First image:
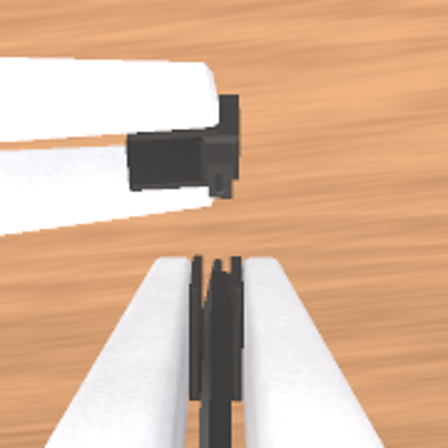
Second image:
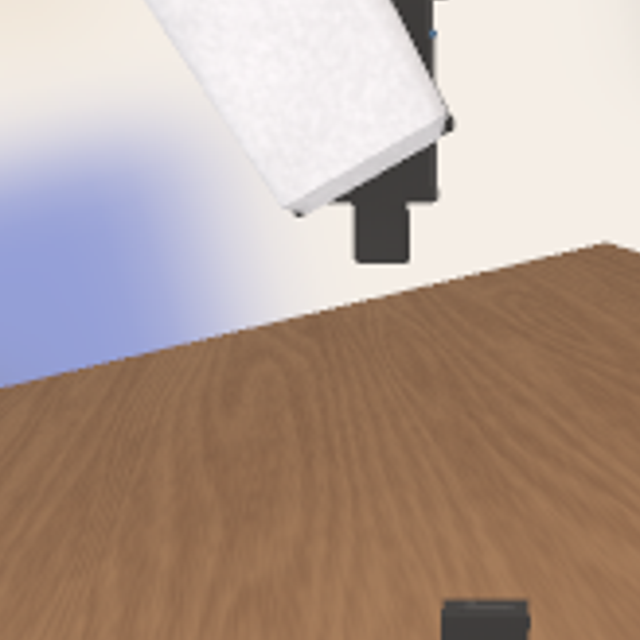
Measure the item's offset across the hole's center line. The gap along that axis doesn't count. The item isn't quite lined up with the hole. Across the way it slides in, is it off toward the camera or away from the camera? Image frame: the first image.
toward
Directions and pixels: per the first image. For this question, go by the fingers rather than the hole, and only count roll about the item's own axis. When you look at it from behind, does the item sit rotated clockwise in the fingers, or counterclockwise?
clockwise
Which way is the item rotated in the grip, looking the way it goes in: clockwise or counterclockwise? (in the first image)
clockwise
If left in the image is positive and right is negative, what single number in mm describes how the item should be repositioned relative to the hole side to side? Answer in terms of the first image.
-0.8 mm
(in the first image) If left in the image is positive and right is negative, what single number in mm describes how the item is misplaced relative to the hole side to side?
+0.8 mm
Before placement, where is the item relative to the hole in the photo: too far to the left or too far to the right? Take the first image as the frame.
It's too far to the left.
